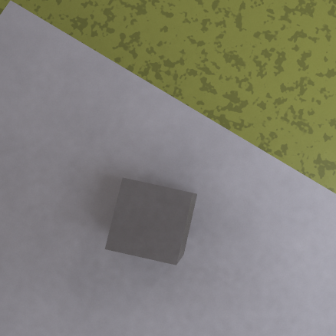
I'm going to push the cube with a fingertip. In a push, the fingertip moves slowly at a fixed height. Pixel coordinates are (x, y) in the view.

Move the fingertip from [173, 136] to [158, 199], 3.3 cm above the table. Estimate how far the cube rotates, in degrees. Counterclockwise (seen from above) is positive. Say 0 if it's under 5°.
0
